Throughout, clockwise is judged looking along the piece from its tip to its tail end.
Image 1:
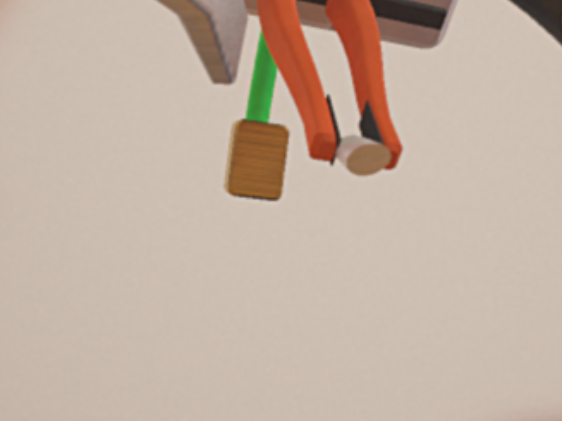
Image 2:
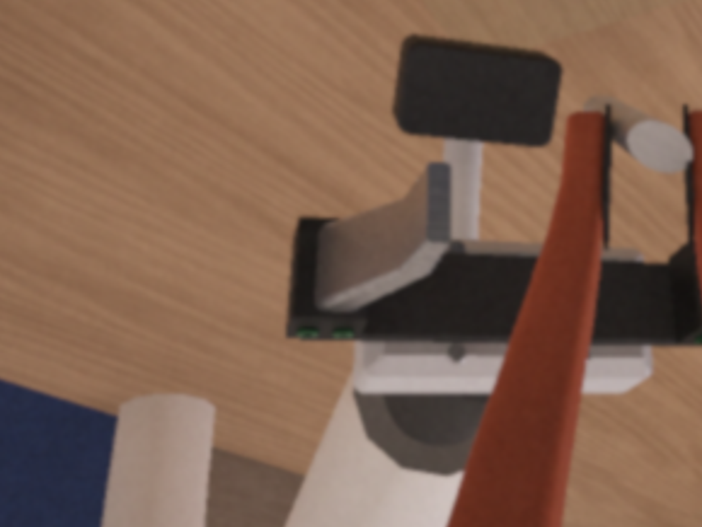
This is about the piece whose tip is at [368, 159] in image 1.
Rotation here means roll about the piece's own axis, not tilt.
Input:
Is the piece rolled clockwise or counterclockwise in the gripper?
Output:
Counterclockwise
